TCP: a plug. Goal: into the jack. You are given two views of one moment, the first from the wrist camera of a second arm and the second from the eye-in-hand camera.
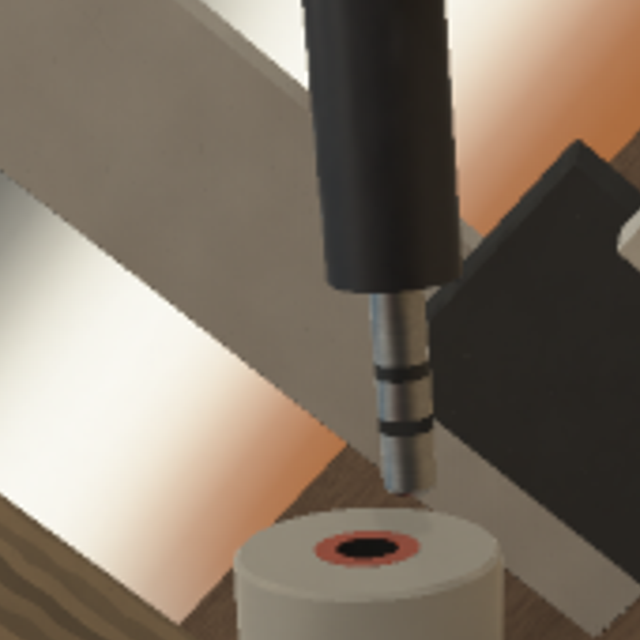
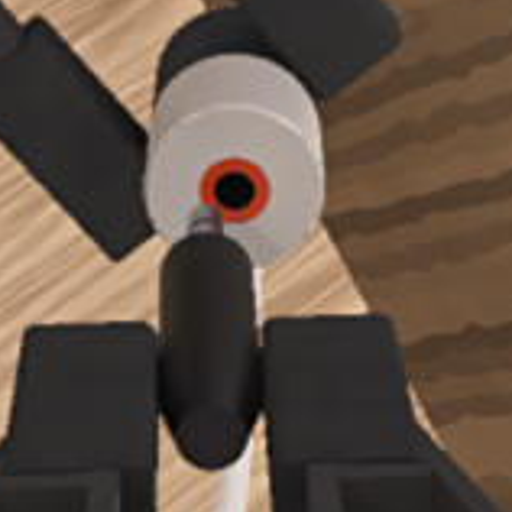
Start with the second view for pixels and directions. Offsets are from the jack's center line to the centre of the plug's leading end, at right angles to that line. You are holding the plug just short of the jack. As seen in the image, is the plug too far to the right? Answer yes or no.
No

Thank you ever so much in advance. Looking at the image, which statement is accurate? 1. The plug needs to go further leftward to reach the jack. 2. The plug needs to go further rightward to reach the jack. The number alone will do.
2
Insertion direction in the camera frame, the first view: [0.03, 0.90, 0.44]
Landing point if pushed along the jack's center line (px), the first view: (413, 551)
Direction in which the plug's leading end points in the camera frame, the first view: [0.07, 0.89, 0.45]
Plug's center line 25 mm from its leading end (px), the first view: (380, 94)
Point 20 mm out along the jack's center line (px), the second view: (234, 276)
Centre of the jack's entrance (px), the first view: (367, 548)
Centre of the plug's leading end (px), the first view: (411, 491)
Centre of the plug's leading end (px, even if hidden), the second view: (204, 219)
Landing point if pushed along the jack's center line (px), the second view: (205, 203)
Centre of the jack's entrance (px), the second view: (234, 190)
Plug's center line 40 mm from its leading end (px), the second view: (210, 402)

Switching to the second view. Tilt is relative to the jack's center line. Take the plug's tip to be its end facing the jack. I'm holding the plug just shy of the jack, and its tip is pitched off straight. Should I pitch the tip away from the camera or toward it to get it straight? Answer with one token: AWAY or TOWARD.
TOWARD

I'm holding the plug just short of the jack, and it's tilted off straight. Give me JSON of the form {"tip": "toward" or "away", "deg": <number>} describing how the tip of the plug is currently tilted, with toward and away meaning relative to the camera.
{"tip": "away", "deg": 2}

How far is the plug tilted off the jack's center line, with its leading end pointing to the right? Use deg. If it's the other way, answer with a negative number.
-1

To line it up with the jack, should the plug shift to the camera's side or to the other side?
the camera's side

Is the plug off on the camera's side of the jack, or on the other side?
the other side
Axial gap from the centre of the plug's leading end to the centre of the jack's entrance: 4.1 mm

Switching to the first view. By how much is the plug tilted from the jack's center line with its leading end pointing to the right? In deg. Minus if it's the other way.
2

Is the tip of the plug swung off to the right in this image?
Yes.

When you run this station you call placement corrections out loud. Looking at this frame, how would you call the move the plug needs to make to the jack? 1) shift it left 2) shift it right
1

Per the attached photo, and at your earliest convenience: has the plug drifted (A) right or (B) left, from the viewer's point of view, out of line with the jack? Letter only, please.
A
